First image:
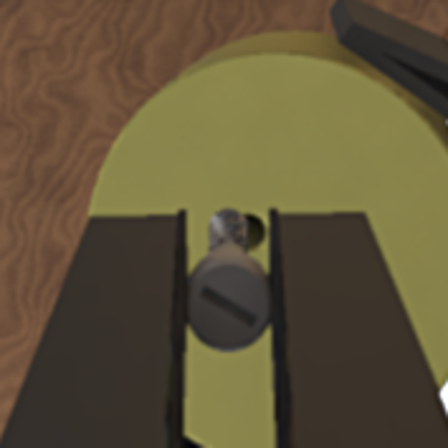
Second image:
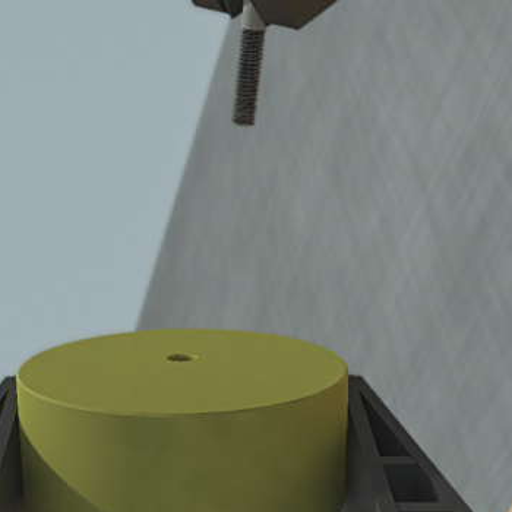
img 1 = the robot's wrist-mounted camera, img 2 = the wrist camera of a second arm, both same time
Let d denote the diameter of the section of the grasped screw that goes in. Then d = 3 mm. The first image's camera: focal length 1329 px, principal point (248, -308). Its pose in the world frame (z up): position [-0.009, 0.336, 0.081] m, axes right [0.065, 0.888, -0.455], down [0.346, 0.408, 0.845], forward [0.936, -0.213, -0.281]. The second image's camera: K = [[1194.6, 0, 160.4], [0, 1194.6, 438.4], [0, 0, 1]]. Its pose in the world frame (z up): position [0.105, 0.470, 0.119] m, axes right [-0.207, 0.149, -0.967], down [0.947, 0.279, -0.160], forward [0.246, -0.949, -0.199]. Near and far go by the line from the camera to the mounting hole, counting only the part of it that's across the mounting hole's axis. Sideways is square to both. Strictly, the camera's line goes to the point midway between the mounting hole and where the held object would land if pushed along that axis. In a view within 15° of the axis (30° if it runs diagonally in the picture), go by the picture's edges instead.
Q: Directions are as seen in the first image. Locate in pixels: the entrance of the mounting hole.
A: (249, 231)

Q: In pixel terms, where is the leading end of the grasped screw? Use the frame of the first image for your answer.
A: (228, 226)

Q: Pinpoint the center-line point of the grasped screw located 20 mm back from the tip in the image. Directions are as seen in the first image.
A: (228, 304)

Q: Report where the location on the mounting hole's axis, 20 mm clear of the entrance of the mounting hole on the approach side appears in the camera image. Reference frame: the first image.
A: (215, 297)

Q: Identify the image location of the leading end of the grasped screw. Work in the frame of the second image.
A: (242, 124)

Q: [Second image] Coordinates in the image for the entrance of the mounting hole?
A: (182, 357)

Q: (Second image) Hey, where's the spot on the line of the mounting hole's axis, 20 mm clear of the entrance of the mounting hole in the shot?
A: (179, 190)

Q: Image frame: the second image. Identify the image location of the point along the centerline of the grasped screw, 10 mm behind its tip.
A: (253, 34)

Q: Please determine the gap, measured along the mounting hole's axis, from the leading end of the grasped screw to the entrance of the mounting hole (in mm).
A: 27.1 mm

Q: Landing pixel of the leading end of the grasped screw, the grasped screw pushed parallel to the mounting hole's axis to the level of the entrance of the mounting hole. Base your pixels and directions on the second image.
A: (242, 351)

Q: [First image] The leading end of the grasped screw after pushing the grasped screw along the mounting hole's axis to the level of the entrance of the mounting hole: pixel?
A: (271, 152)

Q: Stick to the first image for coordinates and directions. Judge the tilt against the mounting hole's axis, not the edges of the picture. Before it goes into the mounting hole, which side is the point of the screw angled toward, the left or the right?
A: It's angled toward the left.

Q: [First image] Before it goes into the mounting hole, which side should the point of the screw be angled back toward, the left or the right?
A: It should be angled back toward the right.

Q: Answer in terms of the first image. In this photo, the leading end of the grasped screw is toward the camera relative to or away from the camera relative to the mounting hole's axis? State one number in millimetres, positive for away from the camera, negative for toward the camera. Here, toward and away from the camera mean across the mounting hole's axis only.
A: -7.7

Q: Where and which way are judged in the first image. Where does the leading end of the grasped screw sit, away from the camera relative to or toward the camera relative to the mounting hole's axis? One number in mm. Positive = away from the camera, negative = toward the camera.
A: -7.7

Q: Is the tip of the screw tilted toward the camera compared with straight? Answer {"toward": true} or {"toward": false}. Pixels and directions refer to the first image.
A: {"toward": false}

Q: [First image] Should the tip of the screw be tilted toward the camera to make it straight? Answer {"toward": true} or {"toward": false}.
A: {"toward": true}

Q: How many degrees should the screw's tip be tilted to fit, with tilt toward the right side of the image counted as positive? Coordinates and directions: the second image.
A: 7°

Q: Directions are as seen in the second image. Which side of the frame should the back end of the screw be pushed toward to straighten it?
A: Left
